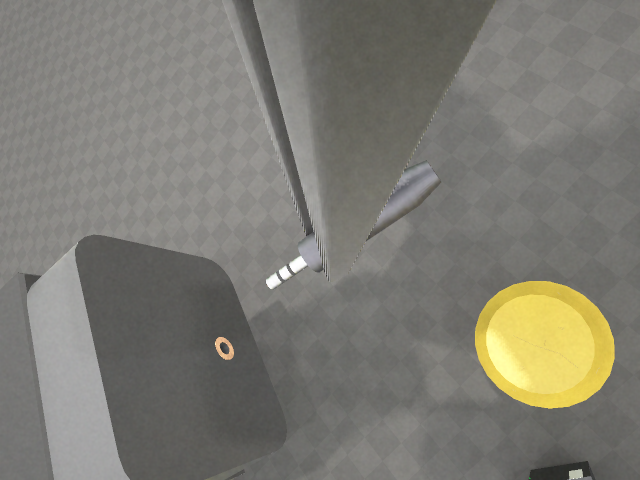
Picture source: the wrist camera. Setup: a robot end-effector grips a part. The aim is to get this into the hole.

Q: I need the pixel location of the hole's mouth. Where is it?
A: [224, 348]
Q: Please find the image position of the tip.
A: [268, 285]
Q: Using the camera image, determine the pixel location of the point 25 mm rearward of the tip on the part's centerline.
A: [344, 233]
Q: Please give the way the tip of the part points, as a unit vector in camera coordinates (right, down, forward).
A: [-0.78, 0.54, 0.32]
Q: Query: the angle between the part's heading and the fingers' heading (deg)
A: 60
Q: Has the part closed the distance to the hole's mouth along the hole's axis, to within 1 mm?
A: no
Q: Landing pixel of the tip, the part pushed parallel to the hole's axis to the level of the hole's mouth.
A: [199, 334]
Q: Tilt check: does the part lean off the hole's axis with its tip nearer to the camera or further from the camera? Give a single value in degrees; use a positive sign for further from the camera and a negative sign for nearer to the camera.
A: 0
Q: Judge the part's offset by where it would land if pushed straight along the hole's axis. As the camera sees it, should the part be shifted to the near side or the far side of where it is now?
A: the far side
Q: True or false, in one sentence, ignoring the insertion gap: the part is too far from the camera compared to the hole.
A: False, it is not too far from the camera.
